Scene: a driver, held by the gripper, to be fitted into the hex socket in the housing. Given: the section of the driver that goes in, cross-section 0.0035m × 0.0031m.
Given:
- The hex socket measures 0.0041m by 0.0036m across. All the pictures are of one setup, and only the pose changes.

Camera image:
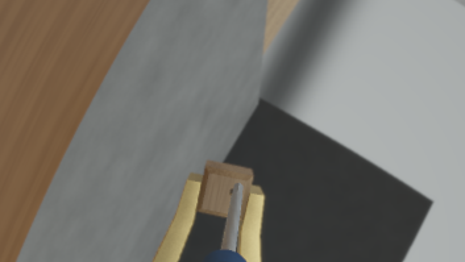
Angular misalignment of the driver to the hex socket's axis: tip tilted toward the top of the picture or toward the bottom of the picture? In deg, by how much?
4° up

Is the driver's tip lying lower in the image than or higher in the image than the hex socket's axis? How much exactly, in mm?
7.7 mm higher

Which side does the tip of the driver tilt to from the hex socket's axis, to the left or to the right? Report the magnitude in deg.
4° right
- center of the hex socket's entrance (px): (234, 192)
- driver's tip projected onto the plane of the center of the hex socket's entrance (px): (237, 173)

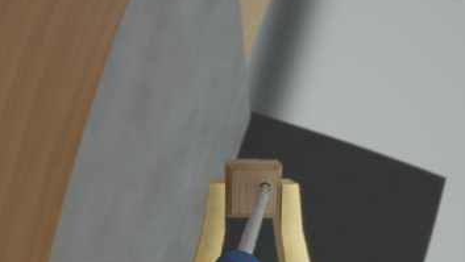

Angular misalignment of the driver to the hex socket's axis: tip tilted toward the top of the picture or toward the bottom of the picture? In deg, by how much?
7° up

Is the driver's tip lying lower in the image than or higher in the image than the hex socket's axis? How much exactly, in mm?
0.1 mm lower

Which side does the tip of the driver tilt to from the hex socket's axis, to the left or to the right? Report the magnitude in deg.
11° right
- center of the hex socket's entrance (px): (264, 187)
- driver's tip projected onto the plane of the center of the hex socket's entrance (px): (264, 187)

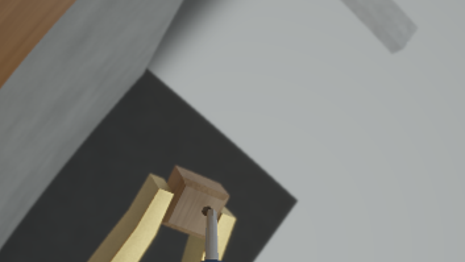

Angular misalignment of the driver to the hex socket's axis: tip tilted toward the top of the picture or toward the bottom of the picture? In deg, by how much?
8° down

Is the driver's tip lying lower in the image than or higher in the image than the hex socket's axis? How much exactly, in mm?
1.0 mm higher

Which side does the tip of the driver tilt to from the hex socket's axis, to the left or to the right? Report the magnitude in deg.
13° right
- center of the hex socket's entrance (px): (206, 211)
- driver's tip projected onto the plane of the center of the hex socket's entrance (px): (208, 208)

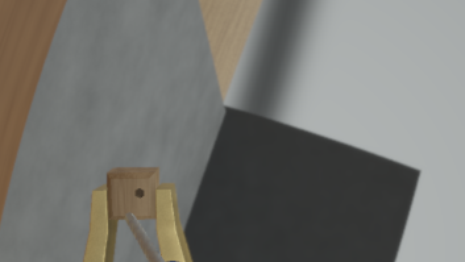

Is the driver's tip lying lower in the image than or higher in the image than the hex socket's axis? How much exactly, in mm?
3.3 mm lower

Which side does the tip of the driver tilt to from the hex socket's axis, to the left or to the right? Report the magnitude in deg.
18° left
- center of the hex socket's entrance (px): (139, 193)
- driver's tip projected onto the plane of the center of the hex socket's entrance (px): (139, 201)

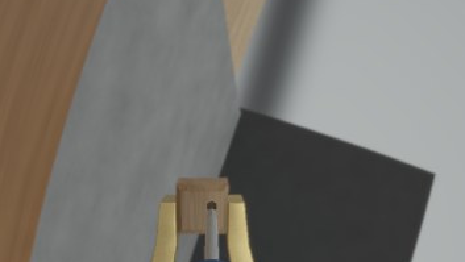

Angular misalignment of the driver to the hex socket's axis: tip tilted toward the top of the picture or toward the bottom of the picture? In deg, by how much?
0°

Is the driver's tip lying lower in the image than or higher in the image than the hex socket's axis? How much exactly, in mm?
0.0 mm

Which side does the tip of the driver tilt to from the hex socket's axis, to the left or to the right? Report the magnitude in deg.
0°
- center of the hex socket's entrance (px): (211, 206)
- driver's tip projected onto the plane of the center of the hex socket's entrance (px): (211, 206)

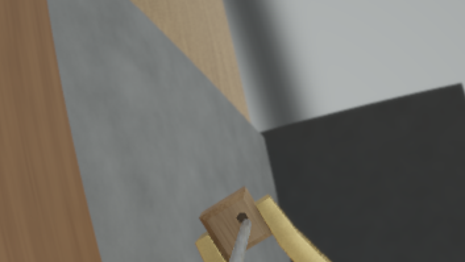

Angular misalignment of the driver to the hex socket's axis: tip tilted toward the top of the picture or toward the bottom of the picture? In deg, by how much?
3° up

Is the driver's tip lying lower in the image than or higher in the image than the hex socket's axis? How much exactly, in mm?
1.7 mm lower

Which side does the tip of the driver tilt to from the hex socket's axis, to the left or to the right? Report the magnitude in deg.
4° right
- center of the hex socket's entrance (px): (242, 217)
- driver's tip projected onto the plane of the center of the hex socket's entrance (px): (246, 222)

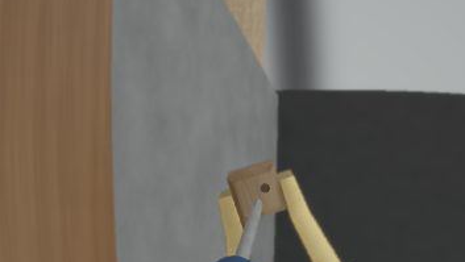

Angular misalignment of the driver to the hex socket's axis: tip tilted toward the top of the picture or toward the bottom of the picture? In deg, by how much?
1° up

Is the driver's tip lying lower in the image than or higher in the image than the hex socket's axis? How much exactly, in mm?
0.8 mm lower

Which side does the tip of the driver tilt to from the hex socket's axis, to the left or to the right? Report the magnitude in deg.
6° right
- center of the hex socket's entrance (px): (265, 188)
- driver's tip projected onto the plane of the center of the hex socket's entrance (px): (256, 190)

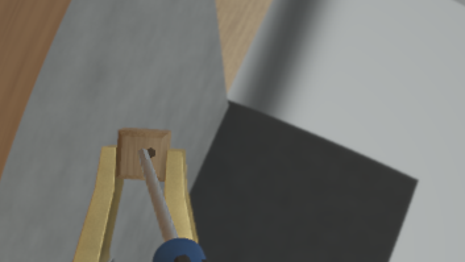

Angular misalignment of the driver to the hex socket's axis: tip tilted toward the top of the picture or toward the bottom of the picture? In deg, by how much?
15° up

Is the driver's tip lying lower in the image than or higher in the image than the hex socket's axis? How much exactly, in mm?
2.9 mm higher

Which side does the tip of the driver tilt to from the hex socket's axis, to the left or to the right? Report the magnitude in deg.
14° left
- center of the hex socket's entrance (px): (150, 152)
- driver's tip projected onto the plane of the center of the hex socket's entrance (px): (151, 145)
